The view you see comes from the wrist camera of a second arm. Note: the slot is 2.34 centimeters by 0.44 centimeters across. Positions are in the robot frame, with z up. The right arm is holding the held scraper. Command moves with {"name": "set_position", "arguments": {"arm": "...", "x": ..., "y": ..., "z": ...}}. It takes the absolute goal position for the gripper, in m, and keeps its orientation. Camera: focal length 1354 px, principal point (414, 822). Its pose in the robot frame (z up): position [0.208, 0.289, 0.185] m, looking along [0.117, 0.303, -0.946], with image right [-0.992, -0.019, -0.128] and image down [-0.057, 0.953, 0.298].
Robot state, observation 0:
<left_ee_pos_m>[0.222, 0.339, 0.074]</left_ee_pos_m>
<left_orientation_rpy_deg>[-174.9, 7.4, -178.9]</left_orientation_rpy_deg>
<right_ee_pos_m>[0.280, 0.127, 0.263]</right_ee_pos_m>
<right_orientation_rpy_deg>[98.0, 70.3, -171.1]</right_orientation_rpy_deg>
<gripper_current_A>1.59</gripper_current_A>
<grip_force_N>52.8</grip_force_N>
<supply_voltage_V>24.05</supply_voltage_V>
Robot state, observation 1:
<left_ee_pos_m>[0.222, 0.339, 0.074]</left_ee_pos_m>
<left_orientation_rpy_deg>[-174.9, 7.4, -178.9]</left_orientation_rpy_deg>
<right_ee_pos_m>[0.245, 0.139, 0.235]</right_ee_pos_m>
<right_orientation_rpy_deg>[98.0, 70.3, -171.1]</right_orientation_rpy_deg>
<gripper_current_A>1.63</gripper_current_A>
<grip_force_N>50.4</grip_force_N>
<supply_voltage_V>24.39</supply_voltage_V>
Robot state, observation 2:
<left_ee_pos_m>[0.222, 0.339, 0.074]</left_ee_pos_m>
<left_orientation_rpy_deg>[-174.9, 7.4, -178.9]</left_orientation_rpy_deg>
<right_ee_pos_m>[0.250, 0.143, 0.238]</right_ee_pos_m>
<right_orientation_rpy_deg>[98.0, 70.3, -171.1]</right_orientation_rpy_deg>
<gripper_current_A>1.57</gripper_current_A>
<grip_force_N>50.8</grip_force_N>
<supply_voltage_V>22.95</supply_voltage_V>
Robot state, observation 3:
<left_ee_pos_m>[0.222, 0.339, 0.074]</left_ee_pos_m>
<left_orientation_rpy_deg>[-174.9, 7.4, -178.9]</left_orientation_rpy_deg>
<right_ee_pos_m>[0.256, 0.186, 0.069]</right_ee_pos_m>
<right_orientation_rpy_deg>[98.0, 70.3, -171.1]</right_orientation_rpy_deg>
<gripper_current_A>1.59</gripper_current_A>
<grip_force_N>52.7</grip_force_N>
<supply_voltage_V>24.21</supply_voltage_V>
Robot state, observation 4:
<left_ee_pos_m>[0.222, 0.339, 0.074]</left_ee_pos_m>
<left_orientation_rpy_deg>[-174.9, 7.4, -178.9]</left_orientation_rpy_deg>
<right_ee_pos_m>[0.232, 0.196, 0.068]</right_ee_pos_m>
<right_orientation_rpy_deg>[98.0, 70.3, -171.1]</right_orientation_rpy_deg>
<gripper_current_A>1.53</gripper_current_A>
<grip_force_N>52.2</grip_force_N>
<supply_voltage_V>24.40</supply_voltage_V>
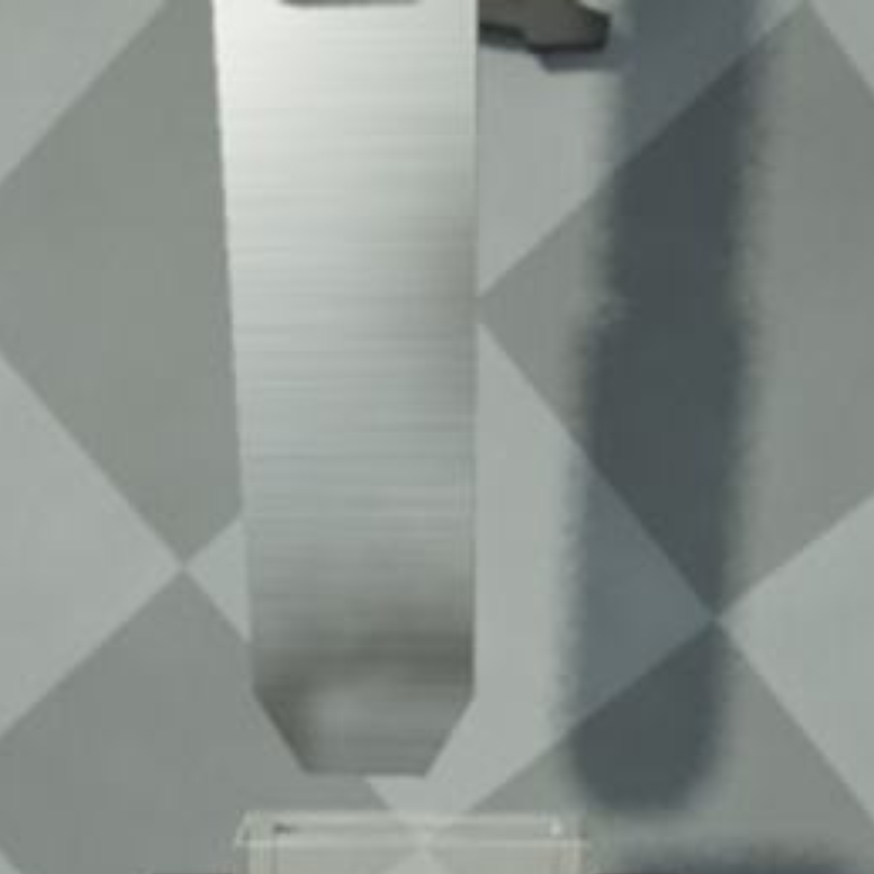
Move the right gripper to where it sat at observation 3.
{"name": "set_position", "arguments": {"arm": "right", "x": 0.256, "y": 0.186, "z": 0.069}}
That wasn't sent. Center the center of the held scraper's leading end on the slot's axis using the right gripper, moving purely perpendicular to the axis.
{"name": "set_position", "arguments": {"arm": "right", "x": 0.225, "y": 0.195, "z": 0.085}}
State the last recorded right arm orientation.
[98.0, 70.3, -171.1]
